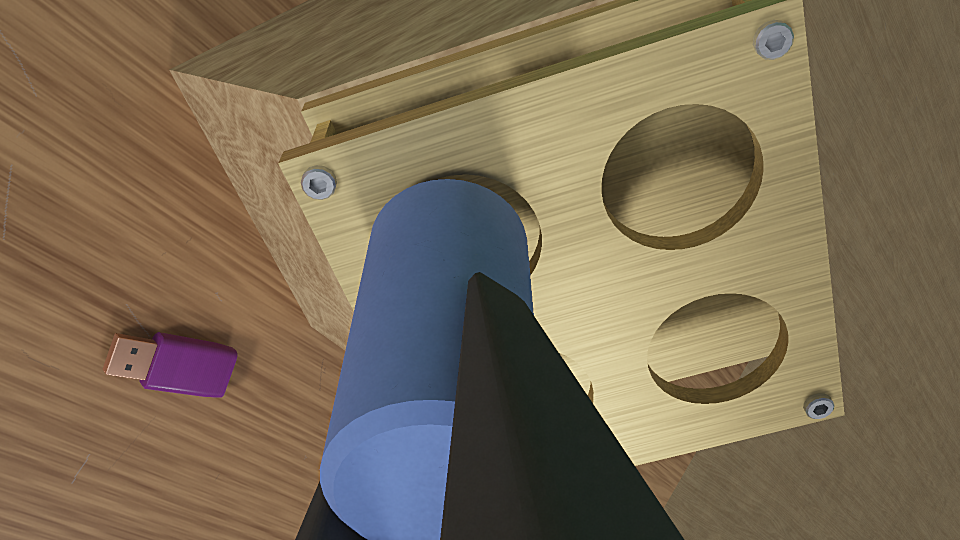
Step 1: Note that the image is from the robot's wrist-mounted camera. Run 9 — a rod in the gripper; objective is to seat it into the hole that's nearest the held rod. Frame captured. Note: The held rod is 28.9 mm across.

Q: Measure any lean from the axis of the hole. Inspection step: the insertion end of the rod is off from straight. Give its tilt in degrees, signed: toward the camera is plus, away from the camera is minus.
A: 2°
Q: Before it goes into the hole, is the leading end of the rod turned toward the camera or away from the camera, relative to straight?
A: toward
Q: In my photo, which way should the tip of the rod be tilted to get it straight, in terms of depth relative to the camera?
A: Away from the camera
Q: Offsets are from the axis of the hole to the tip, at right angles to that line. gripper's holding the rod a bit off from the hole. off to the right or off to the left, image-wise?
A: to the left
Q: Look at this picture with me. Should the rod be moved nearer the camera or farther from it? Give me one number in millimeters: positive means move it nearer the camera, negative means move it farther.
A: -2.2 mm
